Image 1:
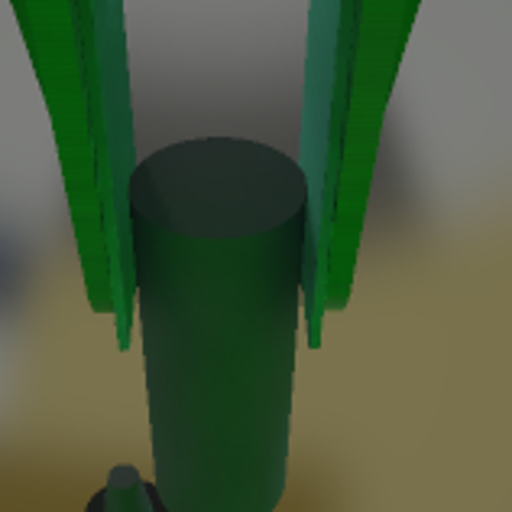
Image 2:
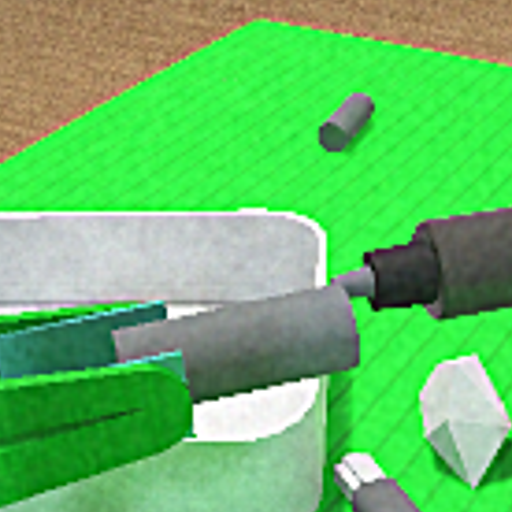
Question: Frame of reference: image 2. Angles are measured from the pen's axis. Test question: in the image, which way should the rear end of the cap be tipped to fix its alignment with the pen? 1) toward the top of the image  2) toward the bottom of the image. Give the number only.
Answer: 1
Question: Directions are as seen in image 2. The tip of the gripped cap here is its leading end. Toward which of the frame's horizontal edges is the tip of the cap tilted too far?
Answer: Toward the top edge
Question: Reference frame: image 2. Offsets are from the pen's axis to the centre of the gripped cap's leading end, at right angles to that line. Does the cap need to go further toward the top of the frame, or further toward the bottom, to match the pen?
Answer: Further toward the top
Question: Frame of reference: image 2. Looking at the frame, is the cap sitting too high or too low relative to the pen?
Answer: Too low
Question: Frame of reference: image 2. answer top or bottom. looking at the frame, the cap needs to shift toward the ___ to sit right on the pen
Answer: top
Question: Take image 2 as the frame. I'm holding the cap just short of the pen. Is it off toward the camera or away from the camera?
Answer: It's off toward the camera.
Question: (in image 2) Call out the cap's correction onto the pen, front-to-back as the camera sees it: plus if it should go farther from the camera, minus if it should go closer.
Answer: +9 mm
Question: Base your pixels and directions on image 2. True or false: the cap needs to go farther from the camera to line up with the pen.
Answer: True
